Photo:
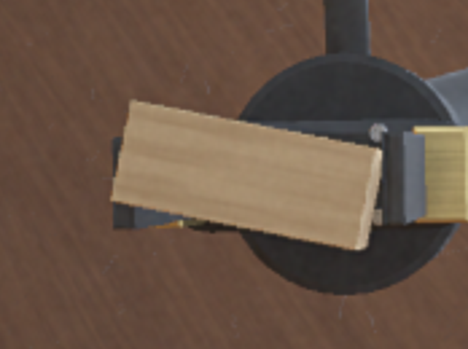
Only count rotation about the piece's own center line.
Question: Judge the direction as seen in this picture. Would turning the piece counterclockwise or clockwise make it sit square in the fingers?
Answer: counterclockwise
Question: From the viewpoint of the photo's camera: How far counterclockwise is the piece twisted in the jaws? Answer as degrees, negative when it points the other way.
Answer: -12
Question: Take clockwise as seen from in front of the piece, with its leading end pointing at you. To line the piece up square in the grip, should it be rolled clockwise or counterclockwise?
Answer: counterclockwise
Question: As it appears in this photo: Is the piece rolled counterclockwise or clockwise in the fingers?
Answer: clockwise
